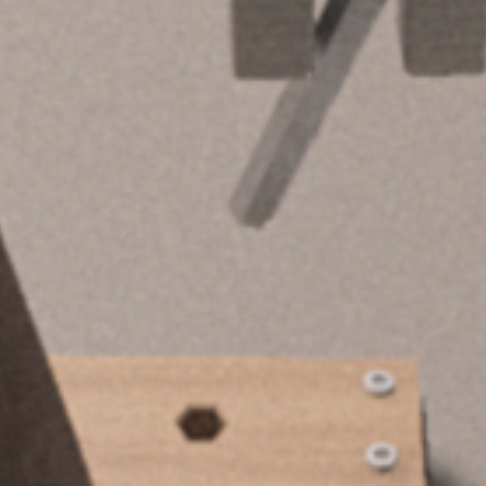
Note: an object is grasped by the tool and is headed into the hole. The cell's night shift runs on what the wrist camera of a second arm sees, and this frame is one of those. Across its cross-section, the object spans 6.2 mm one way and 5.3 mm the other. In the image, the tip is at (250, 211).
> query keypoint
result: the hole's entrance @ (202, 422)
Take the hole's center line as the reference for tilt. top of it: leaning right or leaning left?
right
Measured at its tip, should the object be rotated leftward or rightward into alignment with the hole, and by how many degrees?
Rightward, 17°
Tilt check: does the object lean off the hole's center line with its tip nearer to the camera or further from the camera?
further
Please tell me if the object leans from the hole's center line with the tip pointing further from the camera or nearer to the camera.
further
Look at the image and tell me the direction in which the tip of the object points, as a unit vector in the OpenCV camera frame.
[-0.30, 0.60, 0.74]
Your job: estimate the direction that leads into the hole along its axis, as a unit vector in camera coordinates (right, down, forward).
[0.01, 0.78, 0.62]
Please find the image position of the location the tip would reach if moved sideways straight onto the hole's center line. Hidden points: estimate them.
(192, 211)
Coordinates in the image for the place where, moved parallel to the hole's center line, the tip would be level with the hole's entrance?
(254, 423)
